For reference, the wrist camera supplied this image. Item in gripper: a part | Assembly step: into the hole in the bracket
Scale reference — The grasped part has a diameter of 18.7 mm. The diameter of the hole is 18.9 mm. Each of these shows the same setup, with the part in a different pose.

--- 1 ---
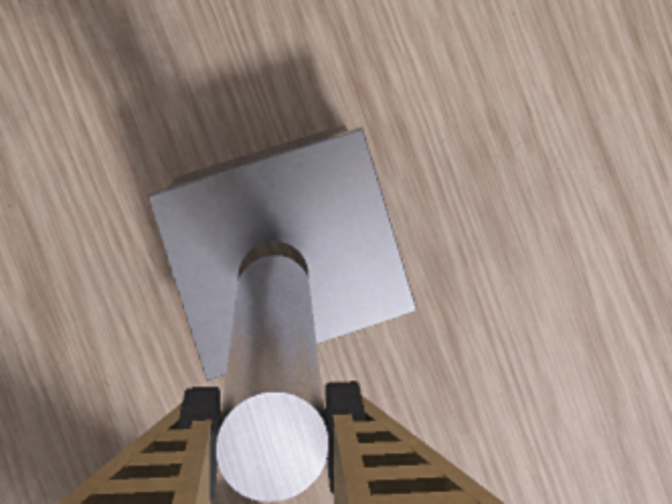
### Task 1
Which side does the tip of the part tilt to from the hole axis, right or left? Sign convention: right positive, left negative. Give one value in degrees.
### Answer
0

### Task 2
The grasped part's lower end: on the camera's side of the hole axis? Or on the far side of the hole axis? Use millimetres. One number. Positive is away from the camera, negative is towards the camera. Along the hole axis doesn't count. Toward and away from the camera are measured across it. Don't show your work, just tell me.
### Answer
0.0

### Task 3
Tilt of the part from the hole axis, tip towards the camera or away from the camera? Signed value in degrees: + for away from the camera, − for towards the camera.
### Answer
0

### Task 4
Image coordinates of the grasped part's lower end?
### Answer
(273, 291)

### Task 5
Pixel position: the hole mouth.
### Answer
(273, 276)

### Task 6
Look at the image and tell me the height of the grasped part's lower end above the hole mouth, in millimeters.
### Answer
11.4

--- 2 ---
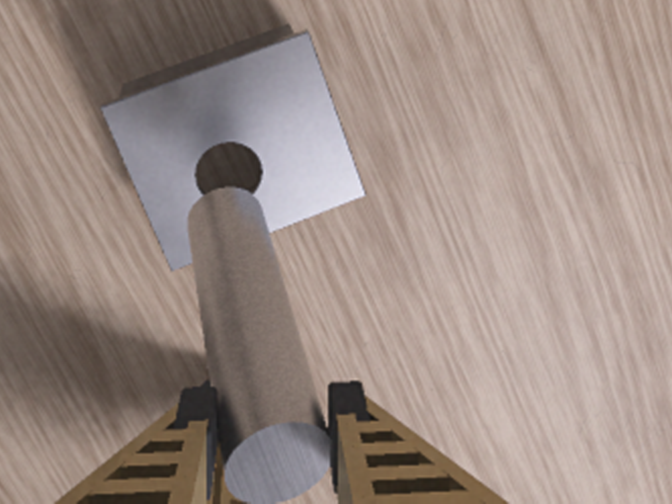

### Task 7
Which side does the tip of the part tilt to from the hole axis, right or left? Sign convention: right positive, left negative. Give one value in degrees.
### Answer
-5

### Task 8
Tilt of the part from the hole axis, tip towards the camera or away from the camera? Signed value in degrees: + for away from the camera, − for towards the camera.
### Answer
-11

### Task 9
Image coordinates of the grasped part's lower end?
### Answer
(225, 219)

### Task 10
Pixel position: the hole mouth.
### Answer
(229, 173)

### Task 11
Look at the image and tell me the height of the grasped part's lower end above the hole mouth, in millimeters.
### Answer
28.3

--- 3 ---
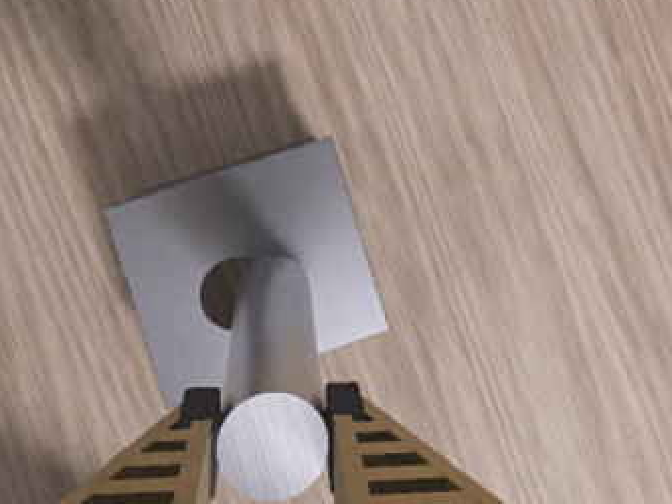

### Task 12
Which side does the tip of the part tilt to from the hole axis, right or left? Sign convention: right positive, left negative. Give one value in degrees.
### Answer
1

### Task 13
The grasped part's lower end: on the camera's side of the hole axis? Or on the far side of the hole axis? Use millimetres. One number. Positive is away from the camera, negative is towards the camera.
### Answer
-0.3

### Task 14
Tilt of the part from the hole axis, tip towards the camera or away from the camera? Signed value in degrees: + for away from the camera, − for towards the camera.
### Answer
-3

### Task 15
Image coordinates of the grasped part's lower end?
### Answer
(273, 291)

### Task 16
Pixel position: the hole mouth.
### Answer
(237, 293)

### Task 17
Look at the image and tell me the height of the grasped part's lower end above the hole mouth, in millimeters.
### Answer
0.6

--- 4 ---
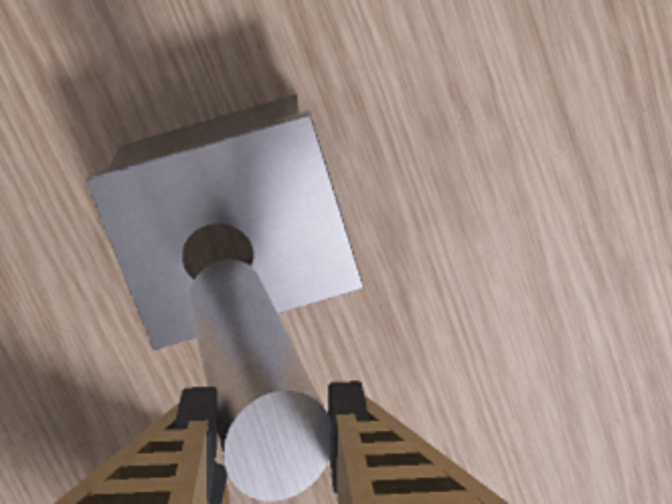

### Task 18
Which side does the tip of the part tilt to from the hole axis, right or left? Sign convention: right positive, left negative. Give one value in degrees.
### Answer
-9

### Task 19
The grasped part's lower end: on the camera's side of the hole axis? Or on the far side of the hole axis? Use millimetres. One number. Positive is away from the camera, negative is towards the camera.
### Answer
3.9

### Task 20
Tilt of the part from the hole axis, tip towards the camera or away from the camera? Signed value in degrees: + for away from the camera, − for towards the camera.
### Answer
13

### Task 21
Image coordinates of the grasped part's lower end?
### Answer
(226, 296)

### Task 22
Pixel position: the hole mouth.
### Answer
(218, 256)

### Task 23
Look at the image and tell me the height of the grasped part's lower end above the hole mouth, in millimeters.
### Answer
12.1

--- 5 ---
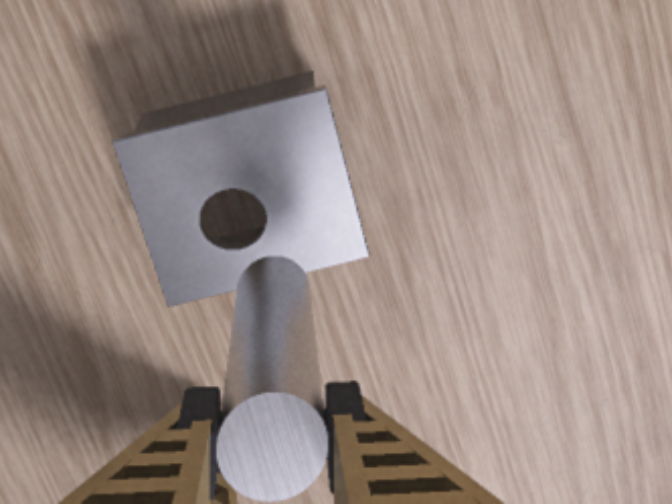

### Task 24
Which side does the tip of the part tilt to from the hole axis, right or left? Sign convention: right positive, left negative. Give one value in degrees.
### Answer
0

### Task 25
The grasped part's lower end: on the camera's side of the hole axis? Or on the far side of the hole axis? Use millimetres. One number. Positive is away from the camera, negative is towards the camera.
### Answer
6.7

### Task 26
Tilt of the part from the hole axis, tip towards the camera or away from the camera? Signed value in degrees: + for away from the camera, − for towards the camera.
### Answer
12

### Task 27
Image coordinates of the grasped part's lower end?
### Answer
(273, 291)

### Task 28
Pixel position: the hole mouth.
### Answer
(233, 219)

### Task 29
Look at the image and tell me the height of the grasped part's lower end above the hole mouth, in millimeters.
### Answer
23.7

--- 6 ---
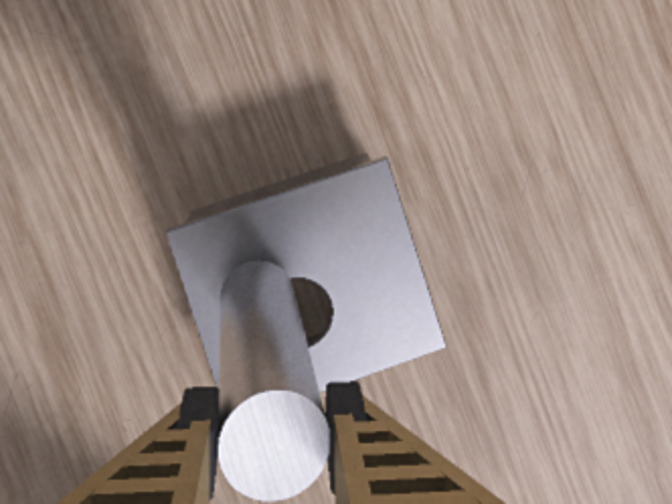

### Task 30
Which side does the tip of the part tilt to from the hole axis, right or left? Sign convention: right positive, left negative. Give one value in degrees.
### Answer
-4

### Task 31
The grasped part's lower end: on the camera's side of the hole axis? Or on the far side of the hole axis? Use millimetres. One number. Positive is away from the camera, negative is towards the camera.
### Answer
-5.3

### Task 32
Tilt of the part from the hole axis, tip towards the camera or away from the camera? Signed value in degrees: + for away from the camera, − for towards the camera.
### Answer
0

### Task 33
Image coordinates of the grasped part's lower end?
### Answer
(257, 297)

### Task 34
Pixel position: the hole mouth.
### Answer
(297, 313)

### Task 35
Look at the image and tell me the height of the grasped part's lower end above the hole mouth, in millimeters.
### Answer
1.9

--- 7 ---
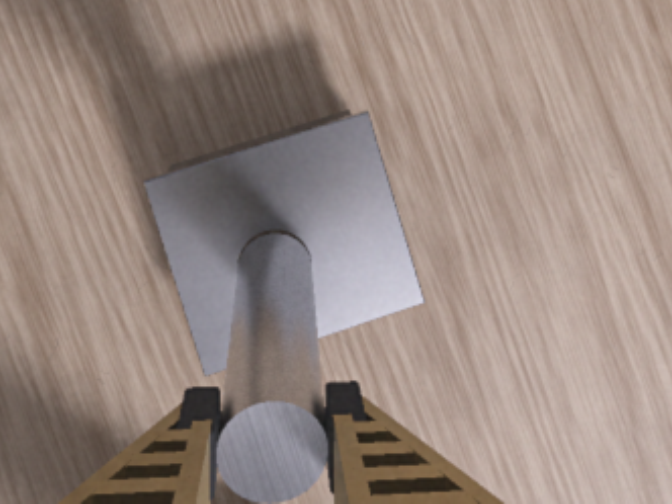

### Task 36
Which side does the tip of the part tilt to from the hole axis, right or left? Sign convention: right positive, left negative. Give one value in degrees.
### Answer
0

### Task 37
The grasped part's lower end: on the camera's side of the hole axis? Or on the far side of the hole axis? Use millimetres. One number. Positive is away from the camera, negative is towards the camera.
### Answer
0.0

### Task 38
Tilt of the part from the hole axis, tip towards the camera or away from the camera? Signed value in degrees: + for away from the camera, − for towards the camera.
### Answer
-6

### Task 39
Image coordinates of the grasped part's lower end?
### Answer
(274, 268)

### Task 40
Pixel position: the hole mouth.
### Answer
(274, 266)

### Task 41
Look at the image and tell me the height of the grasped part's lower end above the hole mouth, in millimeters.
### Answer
1.9

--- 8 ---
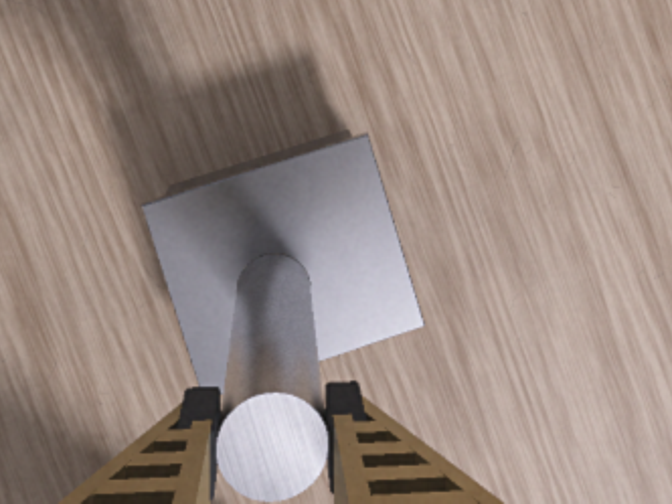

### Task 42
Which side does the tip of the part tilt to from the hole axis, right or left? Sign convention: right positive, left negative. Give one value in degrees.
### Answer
0

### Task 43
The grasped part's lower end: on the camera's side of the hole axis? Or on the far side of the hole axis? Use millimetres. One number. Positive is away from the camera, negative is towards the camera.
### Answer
0.0

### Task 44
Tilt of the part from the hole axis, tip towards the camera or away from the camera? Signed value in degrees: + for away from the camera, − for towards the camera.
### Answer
0

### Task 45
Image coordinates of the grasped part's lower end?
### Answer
(273, 290)

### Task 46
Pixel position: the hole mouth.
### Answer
(273, 289)

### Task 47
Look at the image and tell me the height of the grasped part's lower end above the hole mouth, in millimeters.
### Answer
0.2
